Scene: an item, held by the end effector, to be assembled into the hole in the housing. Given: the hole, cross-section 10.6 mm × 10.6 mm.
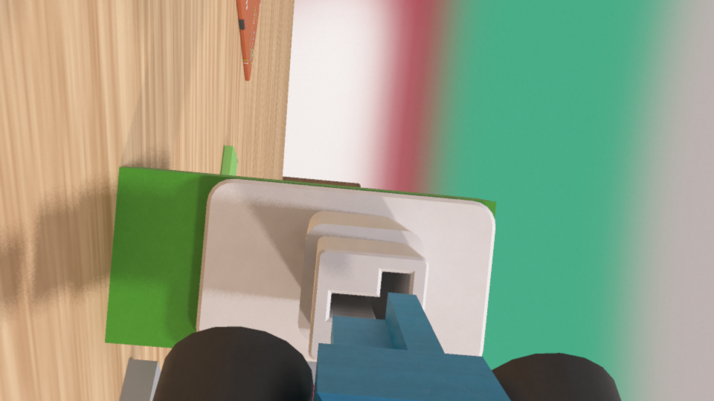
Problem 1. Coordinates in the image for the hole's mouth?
(368,309)
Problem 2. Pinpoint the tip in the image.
(371,329)
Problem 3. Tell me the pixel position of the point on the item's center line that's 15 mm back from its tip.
(379,369)
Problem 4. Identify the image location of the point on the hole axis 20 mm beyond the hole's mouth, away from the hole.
(380,342)
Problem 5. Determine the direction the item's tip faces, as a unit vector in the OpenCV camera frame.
[-0.04, -0.12, 0.99]
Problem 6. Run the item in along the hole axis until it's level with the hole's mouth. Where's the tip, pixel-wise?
(367,318)
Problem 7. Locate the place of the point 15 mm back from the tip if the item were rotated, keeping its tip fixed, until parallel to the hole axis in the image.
(380,358)
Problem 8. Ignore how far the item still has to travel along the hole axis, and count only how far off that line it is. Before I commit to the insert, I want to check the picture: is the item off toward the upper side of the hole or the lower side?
It's off toward the lower side in the picture.
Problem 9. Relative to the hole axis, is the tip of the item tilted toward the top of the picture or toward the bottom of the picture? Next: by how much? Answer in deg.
4 degrees up
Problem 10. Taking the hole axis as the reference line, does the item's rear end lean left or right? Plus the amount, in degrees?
0 degrees
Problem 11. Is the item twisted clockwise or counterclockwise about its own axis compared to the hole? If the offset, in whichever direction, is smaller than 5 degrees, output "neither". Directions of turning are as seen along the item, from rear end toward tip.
neither
